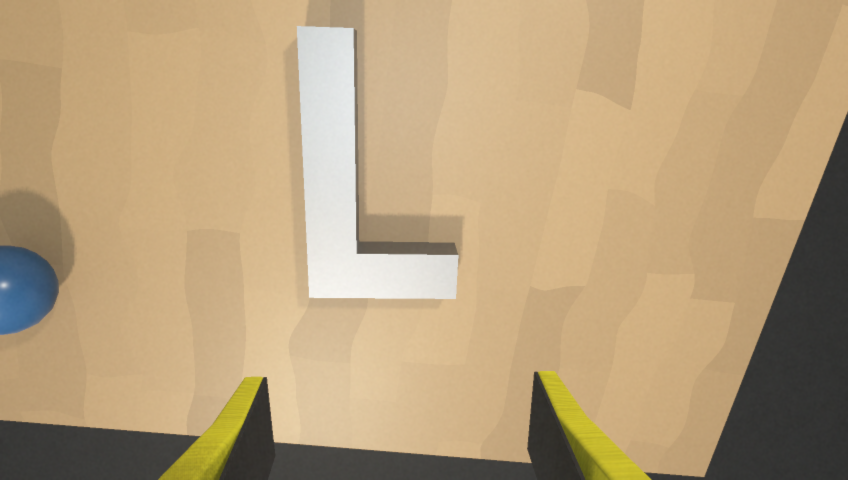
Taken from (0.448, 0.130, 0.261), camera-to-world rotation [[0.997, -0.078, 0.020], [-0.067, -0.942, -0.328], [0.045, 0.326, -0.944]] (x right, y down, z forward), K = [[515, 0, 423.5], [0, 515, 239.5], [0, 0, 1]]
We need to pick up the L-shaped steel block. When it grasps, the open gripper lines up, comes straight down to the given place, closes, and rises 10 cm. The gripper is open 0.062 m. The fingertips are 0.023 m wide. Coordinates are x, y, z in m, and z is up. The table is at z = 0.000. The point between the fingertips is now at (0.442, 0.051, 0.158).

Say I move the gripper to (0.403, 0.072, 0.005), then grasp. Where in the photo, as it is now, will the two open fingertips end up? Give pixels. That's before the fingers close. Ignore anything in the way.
(258, 191) and (381, 191)

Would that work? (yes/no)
yes
